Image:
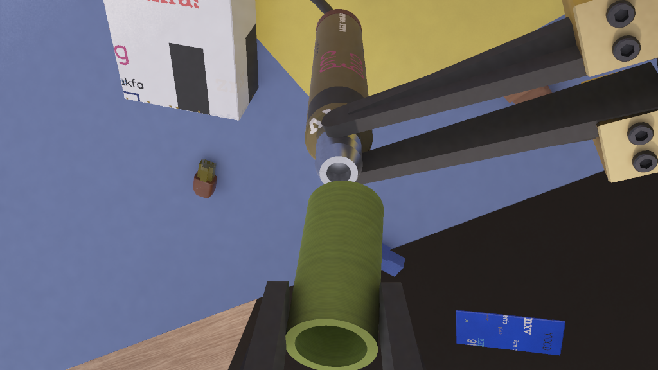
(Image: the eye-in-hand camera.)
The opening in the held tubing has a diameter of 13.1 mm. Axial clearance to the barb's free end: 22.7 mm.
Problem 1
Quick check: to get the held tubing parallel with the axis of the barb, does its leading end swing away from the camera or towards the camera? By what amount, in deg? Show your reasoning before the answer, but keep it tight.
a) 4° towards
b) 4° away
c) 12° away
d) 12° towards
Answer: If it were straight, the held tubing would be seen about 33° from end-on
It's seen about 45° from end-on
Its tail end leans 45 - 33 = 12° away from the camera, so its leading end points towards the camera
Answer: c
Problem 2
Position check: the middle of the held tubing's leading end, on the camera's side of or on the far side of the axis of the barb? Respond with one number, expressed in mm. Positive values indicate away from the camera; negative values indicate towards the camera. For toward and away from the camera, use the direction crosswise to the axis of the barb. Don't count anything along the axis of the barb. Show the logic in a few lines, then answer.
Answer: Leading end at (345, 207), barb at (338, 173)
Gap along the axis ≈ 22.7 mm
Pushed straight on, it lands at (344, 159)
Its miss has a component of 13.7 px towards the camera
Scale that way ≈ 3.43 px/mm
Offset = 13.7 / 3.43 = 4.0 mm
Answer: -4.0
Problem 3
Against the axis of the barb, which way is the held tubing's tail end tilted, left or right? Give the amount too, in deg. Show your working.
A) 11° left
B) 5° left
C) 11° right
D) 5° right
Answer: Leading end at (345, 207)
30 mm back along its center line: (333, 320)
If it were straight, that would be at (347, 297)
The difference has a component of 13.8 px left
At about 5.46 px/mm, that's 13.8 / 5.46 = 2.5 mm
Its tail end leans asin(2.5 / 30) = 5° that way, so its leading end points right
Answer: B
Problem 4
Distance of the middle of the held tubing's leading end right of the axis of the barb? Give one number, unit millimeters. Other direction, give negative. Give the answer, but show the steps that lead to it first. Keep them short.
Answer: Leading end at (345, 207), barb at (338, 173)
Gap along the axis ≈ 22.7 mm
Pushed straight on, it lands at (344, 159)
Its miss has a component of 6.3 px right
Scale that way ≈ 3.92 px/mm
Offset = 6.3 / 3.92 = 1.6 mm
Answer: 1.6
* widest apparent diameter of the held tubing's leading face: 76 px
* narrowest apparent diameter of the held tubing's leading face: 54 px
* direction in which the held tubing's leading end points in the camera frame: [0.09, -0.67, 0.73]
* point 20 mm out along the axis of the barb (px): (338, 216)
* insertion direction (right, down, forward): [0.01, -0.51, 0.86]
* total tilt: 13°
